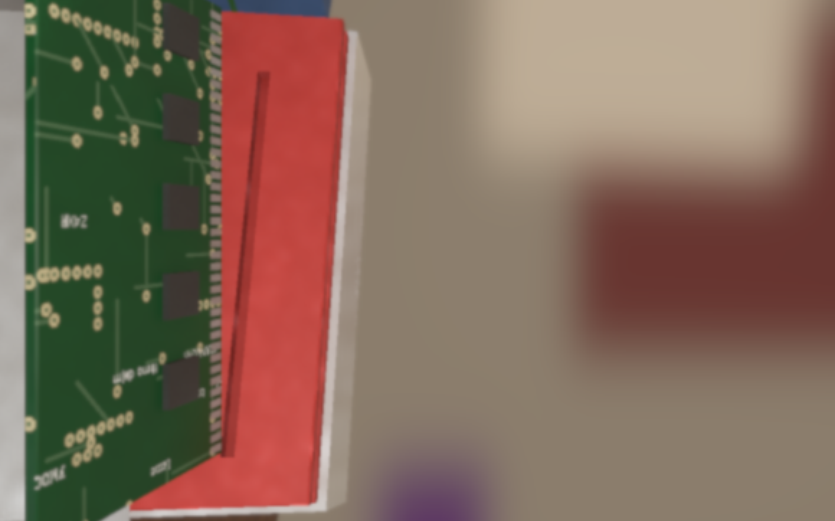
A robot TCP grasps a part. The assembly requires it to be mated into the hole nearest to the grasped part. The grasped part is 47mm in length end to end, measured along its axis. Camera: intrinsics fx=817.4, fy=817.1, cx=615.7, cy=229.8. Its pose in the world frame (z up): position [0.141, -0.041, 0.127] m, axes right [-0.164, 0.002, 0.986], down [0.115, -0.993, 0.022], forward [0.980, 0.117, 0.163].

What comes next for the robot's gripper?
Tilt the part's tail end 9 deg right and 15 deg up in the image, pivoting on its leading end. Move the part 0.6 mm left and 0.7 mm up in the image. Then slide it straight in.
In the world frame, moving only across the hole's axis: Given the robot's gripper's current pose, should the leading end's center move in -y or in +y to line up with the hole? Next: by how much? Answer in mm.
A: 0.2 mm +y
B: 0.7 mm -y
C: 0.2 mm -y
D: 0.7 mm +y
D
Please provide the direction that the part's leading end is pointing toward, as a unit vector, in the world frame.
[0.98, 0.12, 0.16]
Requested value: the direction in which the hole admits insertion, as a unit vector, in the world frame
[0.99, -0.14, 0.00]
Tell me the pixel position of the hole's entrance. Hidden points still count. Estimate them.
[246, 252]
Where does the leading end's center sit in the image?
[217, 230]
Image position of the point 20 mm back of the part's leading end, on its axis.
[154, 230]
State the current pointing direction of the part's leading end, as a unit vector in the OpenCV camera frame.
[0.00, 0.00, 1.00]
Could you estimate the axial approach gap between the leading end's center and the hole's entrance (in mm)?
21.3
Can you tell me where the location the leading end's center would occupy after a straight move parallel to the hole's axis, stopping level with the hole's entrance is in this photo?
[249, 256]
